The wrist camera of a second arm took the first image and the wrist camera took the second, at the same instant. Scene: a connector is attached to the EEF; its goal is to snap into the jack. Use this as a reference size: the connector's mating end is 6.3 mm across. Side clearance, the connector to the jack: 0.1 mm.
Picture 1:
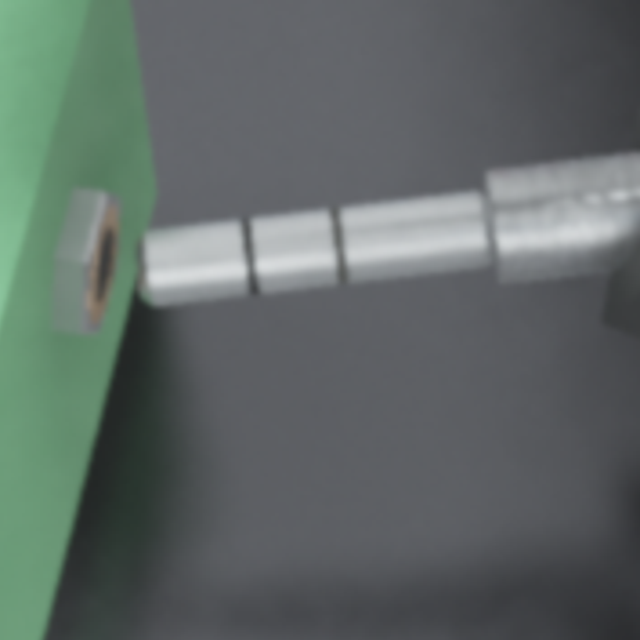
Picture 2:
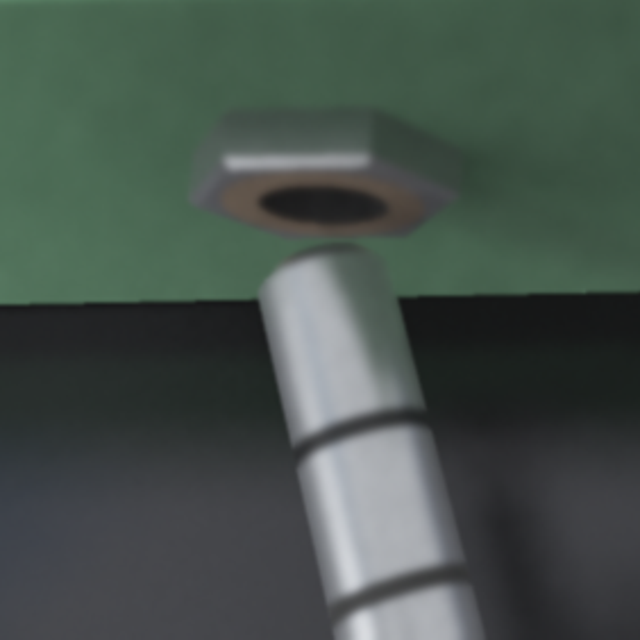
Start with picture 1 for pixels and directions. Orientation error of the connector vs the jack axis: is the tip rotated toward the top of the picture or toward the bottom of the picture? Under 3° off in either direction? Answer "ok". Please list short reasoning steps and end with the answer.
Tip at (138, 269)
30 mm back along its center line: (493, 227)
If it were straight, that would be at (491, 325)
The difference has a component of 98.2 px toward the top of the picture
At about 12.1 px/mm, that's 98.2 / 12.1 = 8.1 mm
Its rear end leans asin(8.1 / 30) = 16° that way, so its tip points toward the bottom of the picture
Answer: Down

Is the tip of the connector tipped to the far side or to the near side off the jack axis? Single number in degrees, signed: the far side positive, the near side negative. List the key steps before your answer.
If it were straight, the connector would be seen about 80° from end-on
It's seen about 87° from end-on
Its rear end leans 87 - 80 = 7° to the far side, so its tip points to the near side
Answer: -7
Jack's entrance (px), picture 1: (103, 264)
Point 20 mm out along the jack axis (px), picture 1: (336, 301)
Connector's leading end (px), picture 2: (319, 262)
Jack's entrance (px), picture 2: (324, 204)
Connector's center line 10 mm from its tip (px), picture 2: (365, 452)
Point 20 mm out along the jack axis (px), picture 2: (292, 618)
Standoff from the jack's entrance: 3.0 mm
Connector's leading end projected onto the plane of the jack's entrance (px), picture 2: (324, 204)
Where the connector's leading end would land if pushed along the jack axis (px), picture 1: (103, 264)
